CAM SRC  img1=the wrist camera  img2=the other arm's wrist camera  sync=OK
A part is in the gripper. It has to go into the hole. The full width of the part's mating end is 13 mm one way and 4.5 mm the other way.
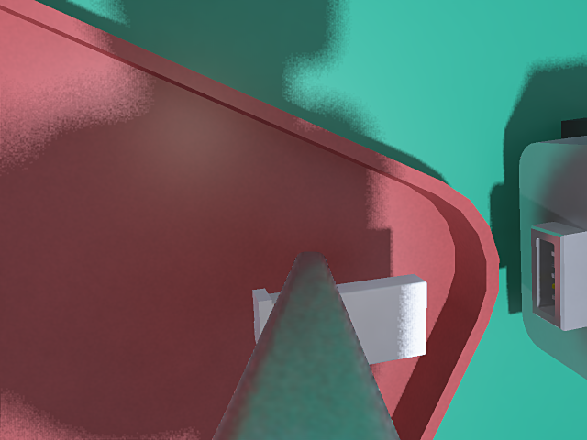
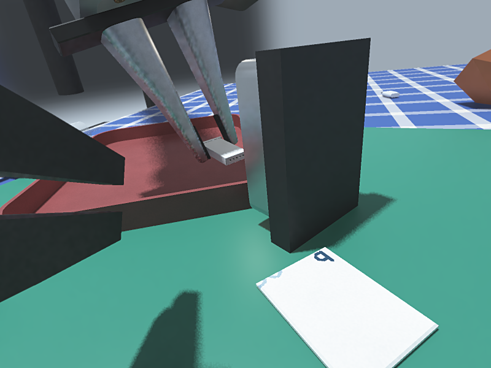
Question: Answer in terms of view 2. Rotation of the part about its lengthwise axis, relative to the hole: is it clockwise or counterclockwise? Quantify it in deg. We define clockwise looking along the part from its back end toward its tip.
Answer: 2 deg clockwise

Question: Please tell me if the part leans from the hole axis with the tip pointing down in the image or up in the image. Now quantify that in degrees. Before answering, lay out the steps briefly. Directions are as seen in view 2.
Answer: Tip at (236, 158)
20 mm back along its center line: (216, 147)
If it were straight, that would be at (215, 150)
The difference has a component of 3.8 px up in the image
At about 1.78 px/mm, that's 3.8 / 1.78 = 2.1 mm
Its back end leans asin(2.1 / 20) = 6° that way, so its tip points down in the image
Answer: 6 deg down

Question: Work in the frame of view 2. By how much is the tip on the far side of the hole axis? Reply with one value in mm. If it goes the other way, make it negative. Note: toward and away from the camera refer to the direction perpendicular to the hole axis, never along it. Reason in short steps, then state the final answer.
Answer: View 2: tip at (236, 158), hole at (271, 167)
View 1: tip at (420, 313), hole at (545, 277)
Let g be the gap along the axis, d the offset away from view 2's camera, and s the offset downward in view 2
s ≈ 1.1 mm
In view 2 it looks 18.5 mm out along the axis: 0.73 g - 0.68 d = 18.5
In view 1 it looks 2.2 mm across the axis (down is positive): -0.99 d + 0.13 s = 2.2
Solving: g = 23.4 mm, d = -2.1 mm
Answer: -2.1

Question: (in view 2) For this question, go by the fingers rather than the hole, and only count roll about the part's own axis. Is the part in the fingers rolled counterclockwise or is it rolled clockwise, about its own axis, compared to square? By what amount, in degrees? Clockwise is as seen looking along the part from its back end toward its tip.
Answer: 11 deg counterclockwise
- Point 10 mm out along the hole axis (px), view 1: (492, 287)
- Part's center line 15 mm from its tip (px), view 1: (336, 327)
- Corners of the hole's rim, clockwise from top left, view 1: (536, 237), (554, 243), (554, 317), (537, 307)
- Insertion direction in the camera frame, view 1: [0.98, -0.15, 0.15]
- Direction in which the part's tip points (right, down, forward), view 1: [0.97, -0.10, 0.24]
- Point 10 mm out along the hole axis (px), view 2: (257, 162)
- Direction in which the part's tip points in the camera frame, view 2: [0.59, 0.37, -0.72]
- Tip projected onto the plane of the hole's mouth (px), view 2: (268, 168)
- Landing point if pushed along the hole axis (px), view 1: (546, 290)

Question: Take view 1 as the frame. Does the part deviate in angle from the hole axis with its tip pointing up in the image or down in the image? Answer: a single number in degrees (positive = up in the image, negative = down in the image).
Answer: -2

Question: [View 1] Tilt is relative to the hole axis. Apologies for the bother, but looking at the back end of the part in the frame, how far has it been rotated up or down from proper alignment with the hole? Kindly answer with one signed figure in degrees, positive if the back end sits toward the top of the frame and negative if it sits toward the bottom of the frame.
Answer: +2°

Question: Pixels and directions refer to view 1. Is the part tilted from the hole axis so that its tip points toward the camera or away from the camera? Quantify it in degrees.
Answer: 6 deg away

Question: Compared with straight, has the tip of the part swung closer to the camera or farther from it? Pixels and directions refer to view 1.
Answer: farther
